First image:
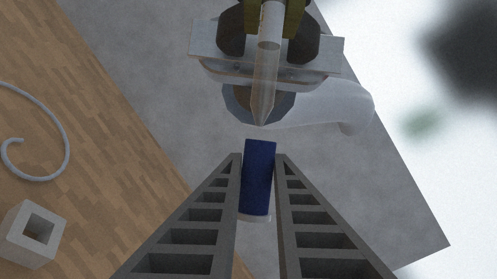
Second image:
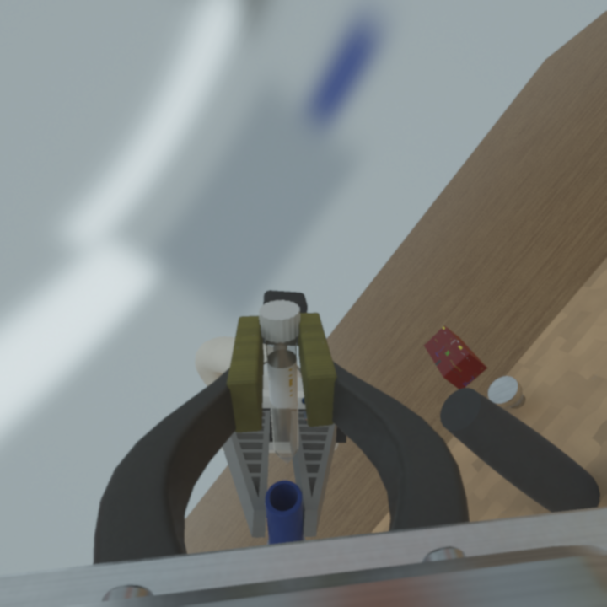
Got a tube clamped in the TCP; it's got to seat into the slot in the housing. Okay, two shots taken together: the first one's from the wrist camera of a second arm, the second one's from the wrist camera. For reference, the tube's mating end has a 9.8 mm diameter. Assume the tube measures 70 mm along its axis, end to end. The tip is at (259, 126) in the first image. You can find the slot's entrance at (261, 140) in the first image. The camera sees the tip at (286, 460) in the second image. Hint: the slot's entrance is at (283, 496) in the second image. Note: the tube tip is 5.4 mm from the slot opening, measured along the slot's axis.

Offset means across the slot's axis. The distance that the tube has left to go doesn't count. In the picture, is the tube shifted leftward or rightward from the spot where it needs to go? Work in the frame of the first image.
It's shifted leftward.
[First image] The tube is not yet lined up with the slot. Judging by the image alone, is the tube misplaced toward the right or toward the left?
Toward the left
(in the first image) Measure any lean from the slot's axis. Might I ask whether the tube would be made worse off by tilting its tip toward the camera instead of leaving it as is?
Yes
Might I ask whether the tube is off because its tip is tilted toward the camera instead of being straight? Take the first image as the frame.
Yes
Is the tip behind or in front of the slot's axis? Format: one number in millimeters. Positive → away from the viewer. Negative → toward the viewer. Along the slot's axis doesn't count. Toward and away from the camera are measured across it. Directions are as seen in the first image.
-11.3
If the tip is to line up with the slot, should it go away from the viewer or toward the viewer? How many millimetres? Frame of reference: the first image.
away, 11.3 mm
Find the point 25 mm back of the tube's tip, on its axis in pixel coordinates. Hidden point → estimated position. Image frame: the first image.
(266, 68)
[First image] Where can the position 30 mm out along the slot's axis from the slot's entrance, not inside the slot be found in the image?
(269, 74)
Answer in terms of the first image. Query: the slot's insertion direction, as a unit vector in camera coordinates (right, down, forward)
[-0.12, 0.99, -0.01]
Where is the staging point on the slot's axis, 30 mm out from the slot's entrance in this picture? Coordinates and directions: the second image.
(280, 438)
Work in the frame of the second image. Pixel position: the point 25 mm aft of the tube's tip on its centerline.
(284, 417)
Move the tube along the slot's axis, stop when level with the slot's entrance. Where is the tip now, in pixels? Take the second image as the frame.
(287, 469)
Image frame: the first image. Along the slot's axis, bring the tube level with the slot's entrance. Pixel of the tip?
(257, 139)
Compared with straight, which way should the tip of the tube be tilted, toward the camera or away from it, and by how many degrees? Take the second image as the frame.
Toward the camera, 4°
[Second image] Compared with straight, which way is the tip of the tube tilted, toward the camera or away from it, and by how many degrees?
Away from the camera, 4°
